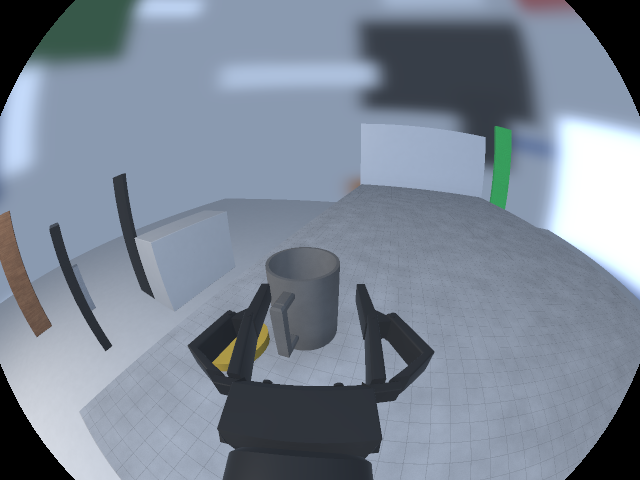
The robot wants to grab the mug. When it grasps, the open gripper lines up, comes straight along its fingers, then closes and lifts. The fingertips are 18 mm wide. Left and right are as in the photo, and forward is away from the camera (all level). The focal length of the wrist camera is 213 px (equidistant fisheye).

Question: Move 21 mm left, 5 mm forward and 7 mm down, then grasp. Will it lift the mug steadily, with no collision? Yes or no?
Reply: Yes

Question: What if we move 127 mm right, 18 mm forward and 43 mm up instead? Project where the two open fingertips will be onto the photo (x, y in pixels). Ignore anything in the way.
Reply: (407, 239) and (470, 239)

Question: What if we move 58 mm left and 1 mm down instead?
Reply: (214, 289) and (290, 294)

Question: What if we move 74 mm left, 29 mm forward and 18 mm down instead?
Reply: (215, 286) and (280, 290)

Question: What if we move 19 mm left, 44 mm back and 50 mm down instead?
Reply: (249, 361) and (335, 366)
